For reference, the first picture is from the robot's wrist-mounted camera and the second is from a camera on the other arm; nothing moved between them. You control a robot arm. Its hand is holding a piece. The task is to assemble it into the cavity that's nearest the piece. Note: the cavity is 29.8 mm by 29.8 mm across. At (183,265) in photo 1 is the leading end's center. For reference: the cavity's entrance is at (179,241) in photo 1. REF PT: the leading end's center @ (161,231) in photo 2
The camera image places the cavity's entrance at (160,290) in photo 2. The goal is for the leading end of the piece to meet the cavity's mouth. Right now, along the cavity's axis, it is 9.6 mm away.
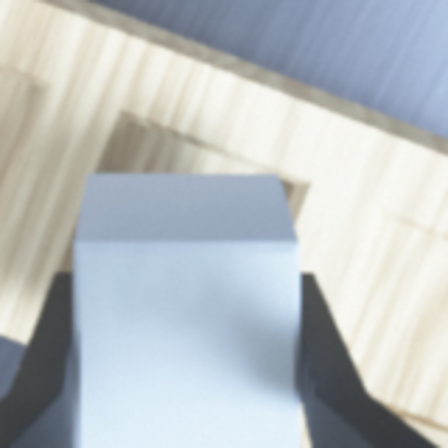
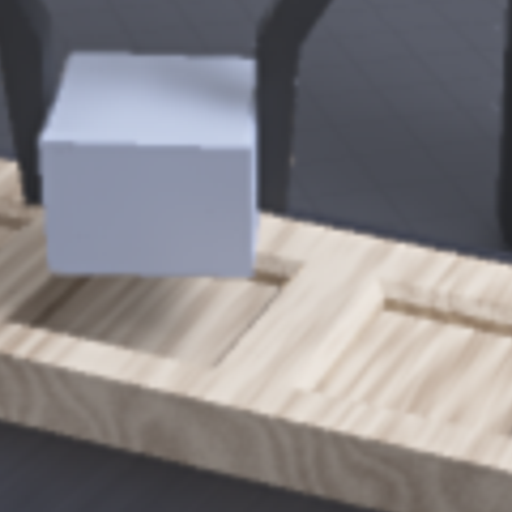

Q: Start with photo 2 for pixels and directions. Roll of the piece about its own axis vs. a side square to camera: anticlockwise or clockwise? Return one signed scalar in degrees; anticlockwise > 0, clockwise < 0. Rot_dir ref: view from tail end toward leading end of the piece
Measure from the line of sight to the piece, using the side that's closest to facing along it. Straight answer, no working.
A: -6.7
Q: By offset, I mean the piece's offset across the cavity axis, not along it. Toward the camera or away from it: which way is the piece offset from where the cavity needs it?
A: Away
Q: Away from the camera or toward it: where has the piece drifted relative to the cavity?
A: Away from it
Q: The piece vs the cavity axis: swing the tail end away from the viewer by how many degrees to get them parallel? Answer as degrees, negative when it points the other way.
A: 0.1
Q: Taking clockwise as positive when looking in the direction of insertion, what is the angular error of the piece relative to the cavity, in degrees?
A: -20.9°
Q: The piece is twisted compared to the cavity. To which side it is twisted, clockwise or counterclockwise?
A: Counterclockwise
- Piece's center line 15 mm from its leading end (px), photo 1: (185,323)
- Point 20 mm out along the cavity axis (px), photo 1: (181,313)
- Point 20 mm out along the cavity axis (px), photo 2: (155,173)
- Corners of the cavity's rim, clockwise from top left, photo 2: (21,317), (118,228), (290,265), (207,359)
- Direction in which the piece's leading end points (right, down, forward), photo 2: [-0.07, 0.85, 0.52]
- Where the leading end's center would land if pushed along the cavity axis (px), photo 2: (164,286)
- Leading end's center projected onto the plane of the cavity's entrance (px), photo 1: (182,234)
